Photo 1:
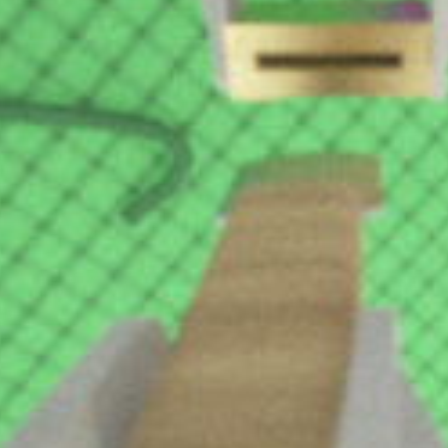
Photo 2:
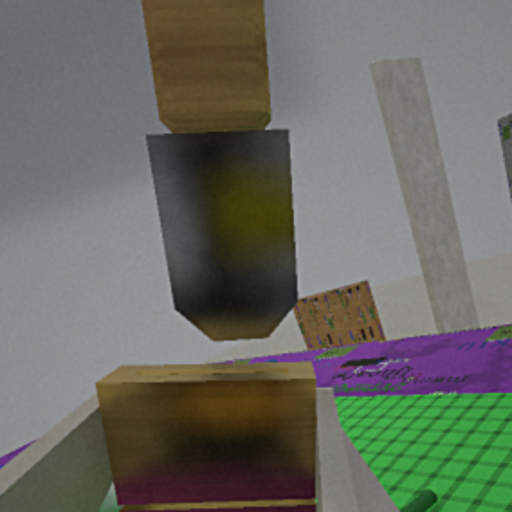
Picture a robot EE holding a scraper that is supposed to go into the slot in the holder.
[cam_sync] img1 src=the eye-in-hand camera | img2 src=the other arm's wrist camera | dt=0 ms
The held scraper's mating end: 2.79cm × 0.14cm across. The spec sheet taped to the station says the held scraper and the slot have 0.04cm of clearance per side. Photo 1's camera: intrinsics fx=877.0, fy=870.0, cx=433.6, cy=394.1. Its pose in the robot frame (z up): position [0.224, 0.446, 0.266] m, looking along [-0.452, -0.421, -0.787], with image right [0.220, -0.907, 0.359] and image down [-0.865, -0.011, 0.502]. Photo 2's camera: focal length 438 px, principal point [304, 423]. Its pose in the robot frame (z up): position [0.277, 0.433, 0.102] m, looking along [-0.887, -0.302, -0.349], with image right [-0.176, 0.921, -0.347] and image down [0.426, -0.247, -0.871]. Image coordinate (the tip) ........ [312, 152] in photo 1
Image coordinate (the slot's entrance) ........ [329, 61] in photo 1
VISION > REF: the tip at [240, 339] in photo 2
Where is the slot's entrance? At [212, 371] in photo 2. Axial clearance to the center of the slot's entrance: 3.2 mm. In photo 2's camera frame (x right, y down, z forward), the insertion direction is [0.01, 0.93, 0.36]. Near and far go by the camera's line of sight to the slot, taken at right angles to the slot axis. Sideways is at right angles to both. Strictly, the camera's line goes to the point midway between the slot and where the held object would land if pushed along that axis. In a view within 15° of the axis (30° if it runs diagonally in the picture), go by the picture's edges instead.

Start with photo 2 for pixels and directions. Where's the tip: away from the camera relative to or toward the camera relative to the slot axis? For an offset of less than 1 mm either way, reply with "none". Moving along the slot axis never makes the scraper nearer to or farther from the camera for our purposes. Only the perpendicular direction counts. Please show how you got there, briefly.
Photo 2: tip at [240, 339], slot at [212, 371]
Photo 1: tip at [312, 152], slot at [329, 61]
Let g be the gap along the axis, d the offset away from photo 2's camera, and s the offset to the right in photo 2
s ≈ 6.6 mm
In photo 2 it looks 7.0 mm out along the axis: 0.97 g + 0.24 d - 0.01 s = 7.0
In photo 1 it looks 18.0 mm out along the axis: 0.22 g + 0.83 d + 0.52 s = 18.0
Solving: g = 3.1 mm, d = 16.7 mm
Answer: Away
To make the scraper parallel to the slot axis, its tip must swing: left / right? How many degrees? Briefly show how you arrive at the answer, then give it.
Tip at [240, 339]
50 mm back along its center line: [212, 77]
If it were straight, that would be at [225, 81]
The difference has a component of 12.9 px left
At about 5.31 px/mm, that's 12.9 / 5.31 = 2.4 mm
Its tail end leans asin(2.4 / 50) = 3° that way, so its tip points right
Answer: Left, 3°
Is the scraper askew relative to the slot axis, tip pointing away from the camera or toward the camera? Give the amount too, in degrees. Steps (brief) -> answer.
Tip at [240, 339]
50 mm back along its center line: [212, 77]
If it were straight, that would be at [225, 81]
The difference has a component of 3.4 px toward the camera
At about 1.95 px/mm, that's 3.4 / 1.95 = 1.7 mm
Its tail end leans asin(1.7 / 50) = 2° that way, so its tip points away from the camera
Answer: Away, 2°
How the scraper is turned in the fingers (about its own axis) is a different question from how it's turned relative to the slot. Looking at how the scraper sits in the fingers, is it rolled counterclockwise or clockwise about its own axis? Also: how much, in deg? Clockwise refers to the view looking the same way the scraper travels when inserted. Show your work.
Across its tip, its midline runs from [213, 341] to [268, 337]
Square in the fingers, that would run from [213, 341] to [268, 337]
So it's rolled about 0°
Answer: 0°
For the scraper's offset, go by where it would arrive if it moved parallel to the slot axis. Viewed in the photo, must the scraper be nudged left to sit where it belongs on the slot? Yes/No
Yes
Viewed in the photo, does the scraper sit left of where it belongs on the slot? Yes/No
No
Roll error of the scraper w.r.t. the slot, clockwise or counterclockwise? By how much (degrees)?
Counterclockwise, 2°
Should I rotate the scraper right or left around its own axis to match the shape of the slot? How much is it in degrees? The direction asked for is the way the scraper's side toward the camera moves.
Left, 2°
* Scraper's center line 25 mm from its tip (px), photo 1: [305, 188]
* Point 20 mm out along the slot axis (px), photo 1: [320, 85]
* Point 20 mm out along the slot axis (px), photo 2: [203, 265]
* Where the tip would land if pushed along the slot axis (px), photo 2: [241, 353]
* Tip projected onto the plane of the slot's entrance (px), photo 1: [314, 148]
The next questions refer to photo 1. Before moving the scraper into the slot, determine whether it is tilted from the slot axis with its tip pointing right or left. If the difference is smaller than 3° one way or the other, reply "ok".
ok
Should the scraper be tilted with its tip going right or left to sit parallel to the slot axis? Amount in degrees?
Right, 1°
